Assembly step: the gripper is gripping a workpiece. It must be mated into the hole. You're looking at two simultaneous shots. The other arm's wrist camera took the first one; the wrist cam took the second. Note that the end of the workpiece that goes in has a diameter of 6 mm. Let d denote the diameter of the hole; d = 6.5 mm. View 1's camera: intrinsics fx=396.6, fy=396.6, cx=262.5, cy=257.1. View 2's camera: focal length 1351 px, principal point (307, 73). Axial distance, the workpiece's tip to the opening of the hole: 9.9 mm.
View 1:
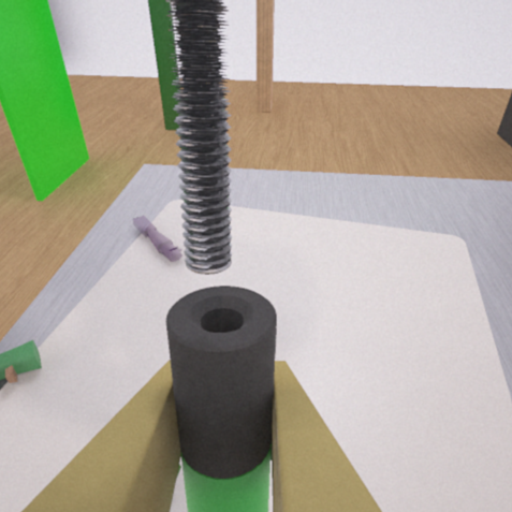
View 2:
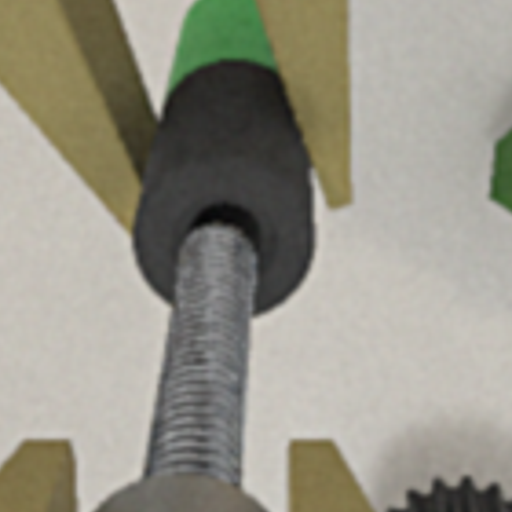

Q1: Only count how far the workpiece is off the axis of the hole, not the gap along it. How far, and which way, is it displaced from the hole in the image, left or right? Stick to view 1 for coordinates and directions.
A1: 1 mm left
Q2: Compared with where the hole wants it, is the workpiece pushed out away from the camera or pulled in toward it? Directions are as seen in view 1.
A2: Pulled in
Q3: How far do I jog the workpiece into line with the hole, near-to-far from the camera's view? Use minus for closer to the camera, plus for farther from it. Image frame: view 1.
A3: +3 mm
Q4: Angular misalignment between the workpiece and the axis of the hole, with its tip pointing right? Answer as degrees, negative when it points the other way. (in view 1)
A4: 0
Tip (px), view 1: (208, 264)
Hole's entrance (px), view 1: (221, 312)
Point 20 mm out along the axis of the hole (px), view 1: (217, 177)
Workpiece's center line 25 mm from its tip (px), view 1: (199, 36)
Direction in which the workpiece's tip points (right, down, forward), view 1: [-0.03, 0.89, 0.46]
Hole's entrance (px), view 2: (223, 243)
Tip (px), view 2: (217, 257)
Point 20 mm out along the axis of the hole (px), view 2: (211, 367)
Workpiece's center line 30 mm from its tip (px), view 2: (190, 497)
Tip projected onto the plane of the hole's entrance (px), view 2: (223, 204)
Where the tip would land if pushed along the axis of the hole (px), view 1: (211, 327)
